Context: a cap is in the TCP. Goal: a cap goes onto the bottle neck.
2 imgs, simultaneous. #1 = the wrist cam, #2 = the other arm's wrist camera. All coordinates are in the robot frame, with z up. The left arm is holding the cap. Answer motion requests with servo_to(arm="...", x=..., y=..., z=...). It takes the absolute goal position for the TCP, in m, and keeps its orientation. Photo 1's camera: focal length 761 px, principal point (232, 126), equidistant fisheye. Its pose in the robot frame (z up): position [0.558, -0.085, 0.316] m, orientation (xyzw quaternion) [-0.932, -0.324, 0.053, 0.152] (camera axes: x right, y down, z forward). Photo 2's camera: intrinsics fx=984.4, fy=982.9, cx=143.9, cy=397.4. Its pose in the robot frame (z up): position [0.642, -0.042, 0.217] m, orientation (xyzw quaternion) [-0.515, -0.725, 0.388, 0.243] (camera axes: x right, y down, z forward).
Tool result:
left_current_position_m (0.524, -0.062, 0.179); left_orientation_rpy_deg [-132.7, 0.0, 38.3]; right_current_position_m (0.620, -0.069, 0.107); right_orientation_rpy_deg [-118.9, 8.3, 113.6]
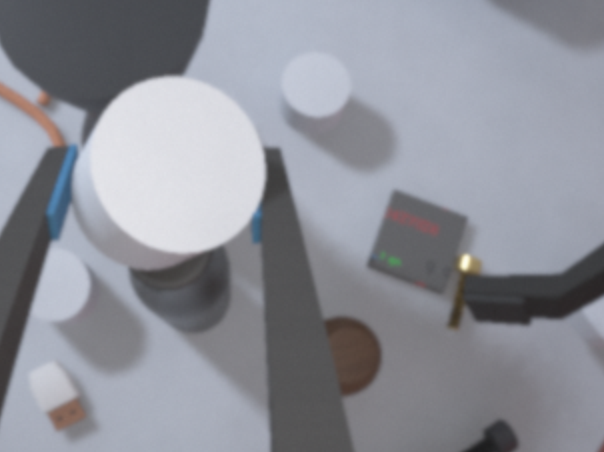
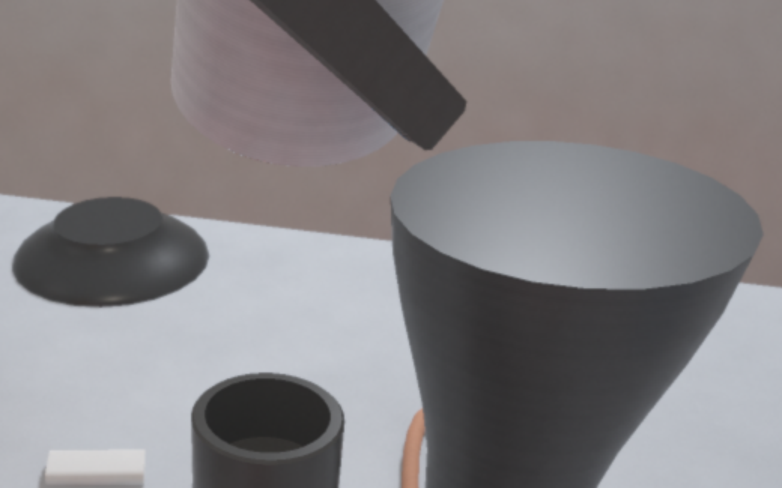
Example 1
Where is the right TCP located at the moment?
(0.620, -0.069, 0.107)
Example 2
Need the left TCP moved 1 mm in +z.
servo_to(arm="left", x=0.524, y=-0.062, z=0.180)
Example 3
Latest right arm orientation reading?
[-118.9, 8.3, 113.6]
